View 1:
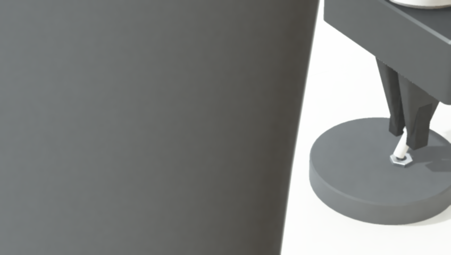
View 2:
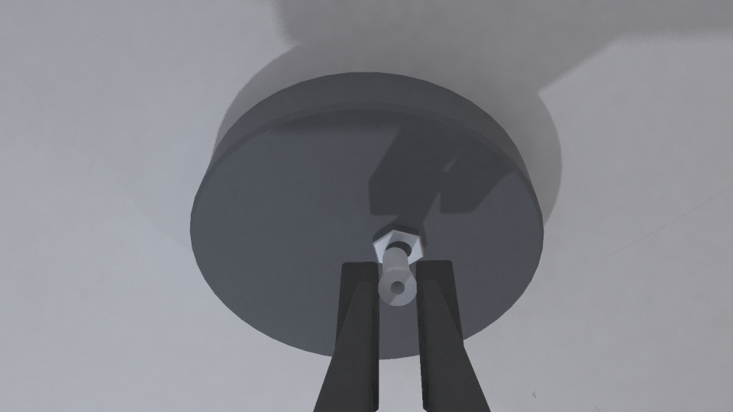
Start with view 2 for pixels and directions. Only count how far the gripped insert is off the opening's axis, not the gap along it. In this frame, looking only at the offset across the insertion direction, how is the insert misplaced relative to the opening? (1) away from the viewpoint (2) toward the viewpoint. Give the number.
1
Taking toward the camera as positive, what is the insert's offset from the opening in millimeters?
-2 mm
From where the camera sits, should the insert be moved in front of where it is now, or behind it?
in front
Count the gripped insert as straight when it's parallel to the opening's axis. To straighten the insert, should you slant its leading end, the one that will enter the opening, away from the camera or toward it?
toward
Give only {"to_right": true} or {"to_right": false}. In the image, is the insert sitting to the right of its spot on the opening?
{"to_right": false}
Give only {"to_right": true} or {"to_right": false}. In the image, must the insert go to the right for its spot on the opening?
{"to_right": true}
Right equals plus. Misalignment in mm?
-1 mm
